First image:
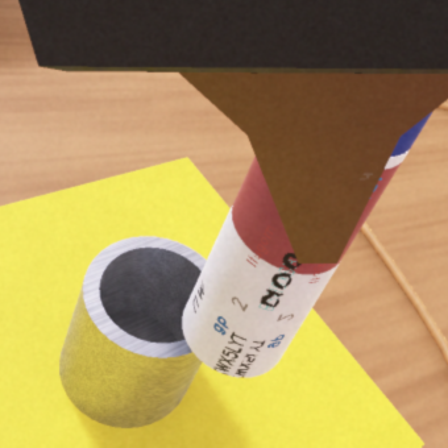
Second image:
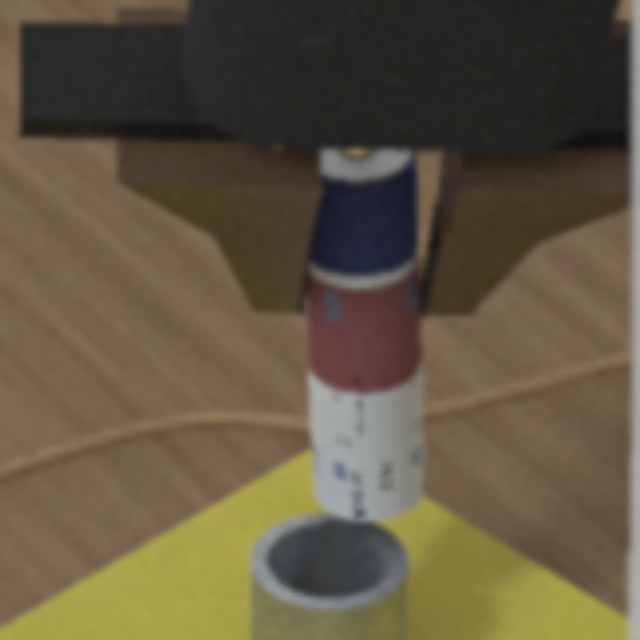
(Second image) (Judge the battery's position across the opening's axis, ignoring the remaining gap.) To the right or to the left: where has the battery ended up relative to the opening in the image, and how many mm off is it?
To the right, 6.3 mm
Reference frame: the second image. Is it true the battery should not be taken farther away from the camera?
Yes
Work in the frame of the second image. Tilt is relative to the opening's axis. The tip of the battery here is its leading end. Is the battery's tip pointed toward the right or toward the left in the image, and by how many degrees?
Toward the right, 2.5°
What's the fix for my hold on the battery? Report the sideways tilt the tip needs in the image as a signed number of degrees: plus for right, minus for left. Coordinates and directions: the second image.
-2.5°
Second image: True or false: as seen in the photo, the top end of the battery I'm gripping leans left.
True
